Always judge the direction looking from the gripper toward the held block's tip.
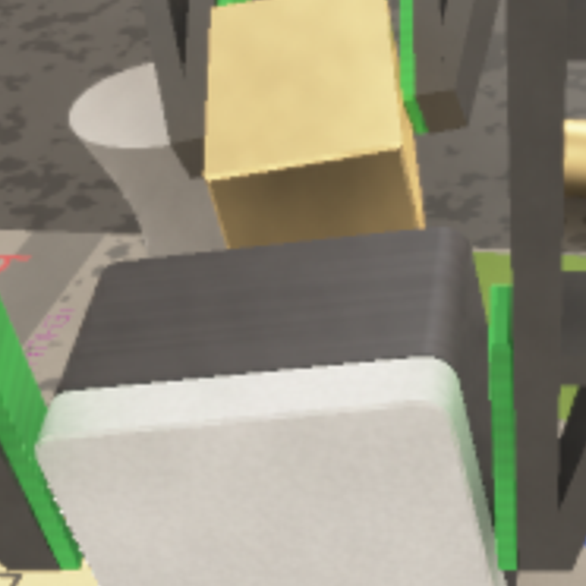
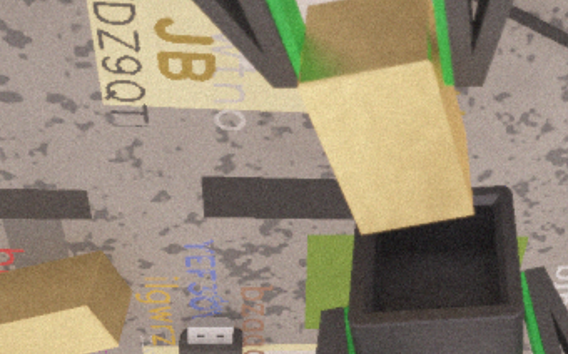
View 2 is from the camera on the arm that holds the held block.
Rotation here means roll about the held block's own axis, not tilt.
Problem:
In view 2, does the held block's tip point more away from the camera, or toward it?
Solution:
Away

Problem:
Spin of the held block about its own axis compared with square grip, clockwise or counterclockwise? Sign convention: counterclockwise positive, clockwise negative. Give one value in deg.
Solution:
6
